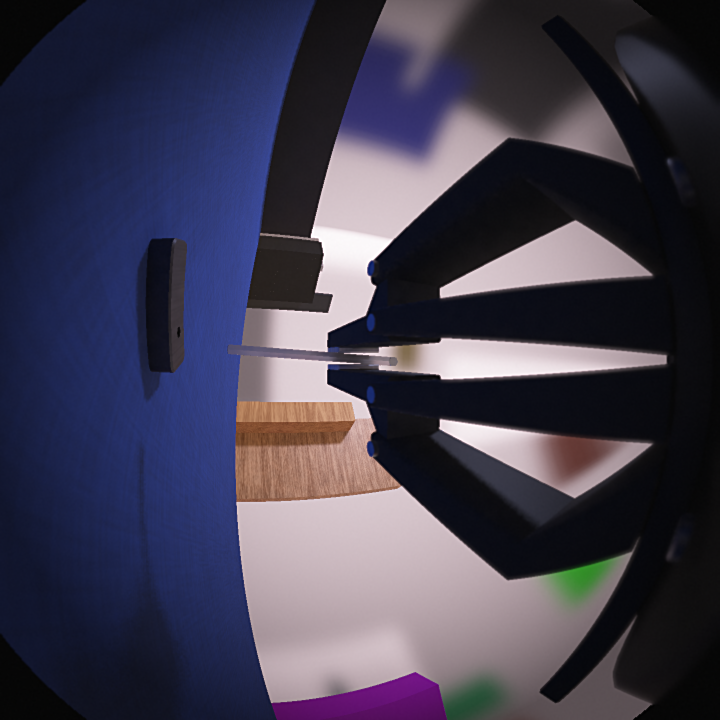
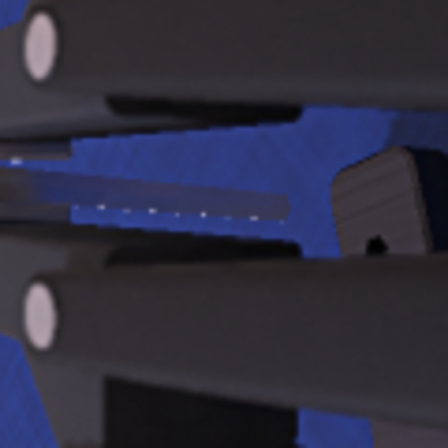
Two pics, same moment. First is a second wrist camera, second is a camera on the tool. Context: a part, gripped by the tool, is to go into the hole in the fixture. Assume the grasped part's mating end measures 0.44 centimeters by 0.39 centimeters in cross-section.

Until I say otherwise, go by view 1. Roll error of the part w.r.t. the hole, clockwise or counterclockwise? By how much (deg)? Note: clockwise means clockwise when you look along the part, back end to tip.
Hard to tell from this view: probably between 51° clockwise and 9° clockwise. I'd look again from closer, or from another side.
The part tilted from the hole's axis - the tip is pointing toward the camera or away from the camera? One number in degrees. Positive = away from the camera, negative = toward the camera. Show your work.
If it were straight, the part would be seen about 83° from end-on
It's seen about 78° from end-on
Its back end leans 83 - 78 = 5° toward the camera, so its tip points away from the camera
=> 5
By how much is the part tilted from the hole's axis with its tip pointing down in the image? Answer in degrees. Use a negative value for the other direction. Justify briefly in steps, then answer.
Tip at (228, 349)
50 mm back along its center line: (347, 358)
If it were straight, that would be at (345, 353)
The difference has a component of 3.9 px down in the image
At about 2.34 px/mm, that's 3.9 / 2.34 = 1.7 mm
Its back end leans asin(1.7 / 50) = 2° that way, so its tip points up in the image
=> -2
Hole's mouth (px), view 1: (178, 332)
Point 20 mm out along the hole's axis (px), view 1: (223, 333)
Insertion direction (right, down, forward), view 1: [-0.94, -0.03, -0.34]
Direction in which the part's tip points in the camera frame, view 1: [-0.96, -0.07, -0.26]
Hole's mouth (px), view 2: (376, 250)
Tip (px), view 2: (281, 207)
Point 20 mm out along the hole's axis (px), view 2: (285, 251)
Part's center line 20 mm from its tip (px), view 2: (179, 199)
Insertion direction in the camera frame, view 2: [0.88, 0.03, 0.47]
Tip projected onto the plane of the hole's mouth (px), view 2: (382, 210)
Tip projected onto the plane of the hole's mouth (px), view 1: (177, 347)
